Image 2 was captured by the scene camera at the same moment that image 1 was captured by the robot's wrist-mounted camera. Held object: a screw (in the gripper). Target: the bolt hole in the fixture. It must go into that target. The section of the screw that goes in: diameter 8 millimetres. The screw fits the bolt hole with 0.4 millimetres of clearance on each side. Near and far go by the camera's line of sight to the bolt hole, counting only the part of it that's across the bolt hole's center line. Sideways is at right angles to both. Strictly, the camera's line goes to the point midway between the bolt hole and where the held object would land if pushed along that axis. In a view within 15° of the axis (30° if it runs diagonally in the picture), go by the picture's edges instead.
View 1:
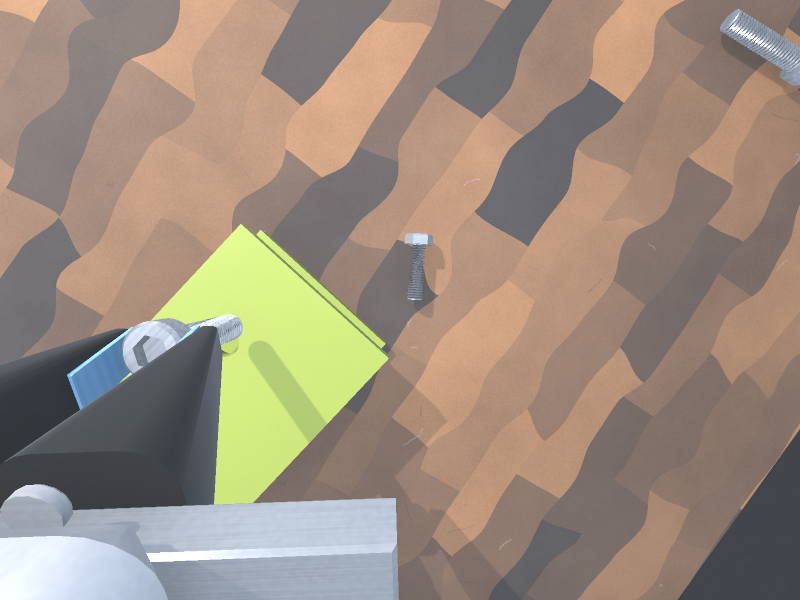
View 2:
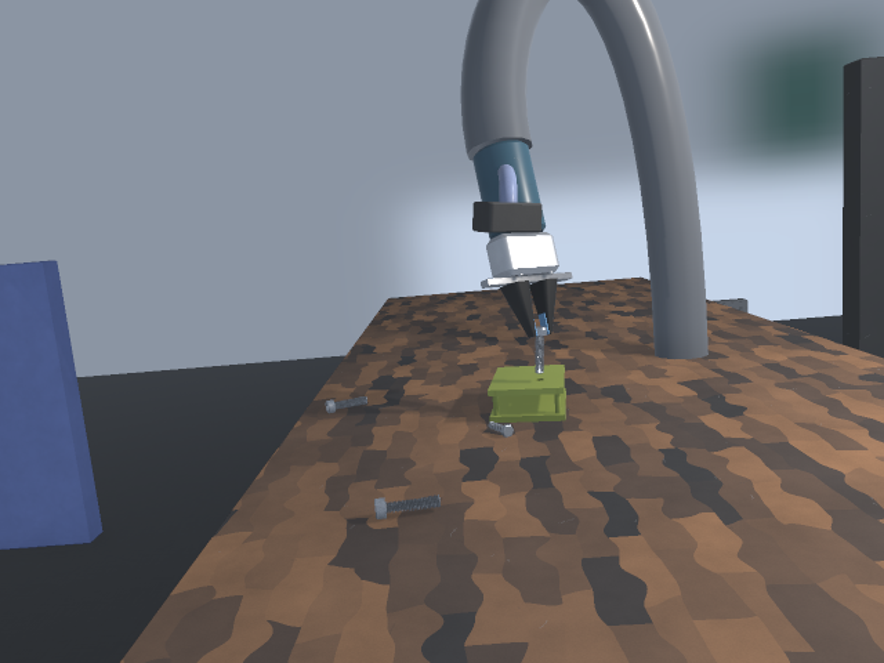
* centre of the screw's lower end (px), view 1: [230, 327]
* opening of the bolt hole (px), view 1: [224, 343]
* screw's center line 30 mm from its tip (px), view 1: [176, 344]
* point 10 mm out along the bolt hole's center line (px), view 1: [212, 350]
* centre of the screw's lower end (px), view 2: [539, 372]
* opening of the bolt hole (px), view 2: [539, 379]
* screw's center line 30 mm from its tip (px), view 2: [539, 338]
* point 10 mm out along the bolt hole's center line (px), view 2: [538, 368]
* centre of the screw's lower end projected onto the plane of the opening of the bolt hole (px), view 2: [540, 381]
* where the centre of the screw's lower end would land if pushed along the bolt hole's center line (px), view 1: [239, 323]
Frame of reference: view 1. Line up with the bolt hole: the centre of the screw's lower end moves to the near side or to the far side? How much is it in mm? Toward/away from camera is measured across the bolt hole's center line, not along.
far side, 7.0 mm
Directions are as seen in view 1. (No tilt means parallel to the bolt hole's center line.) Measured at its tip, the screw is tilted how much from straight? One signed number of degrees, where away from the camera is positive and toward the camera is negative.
-2°
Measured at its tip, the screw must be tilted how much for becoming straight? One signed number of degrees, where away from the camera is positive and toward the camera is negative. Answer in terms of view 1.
+2°
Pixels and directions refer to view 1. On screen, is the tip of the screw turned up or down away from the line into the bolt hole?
down
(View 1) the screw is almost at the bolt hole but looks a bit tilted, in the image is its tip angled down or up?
its tip is angled down.
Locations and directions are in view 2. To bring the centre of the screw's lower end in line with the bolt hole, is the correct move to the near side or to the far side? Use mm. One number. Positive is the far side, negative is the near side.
7.8
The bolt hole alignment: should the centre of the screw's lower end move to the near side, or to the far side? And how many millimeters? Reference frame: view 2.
far side, 7.8 mm
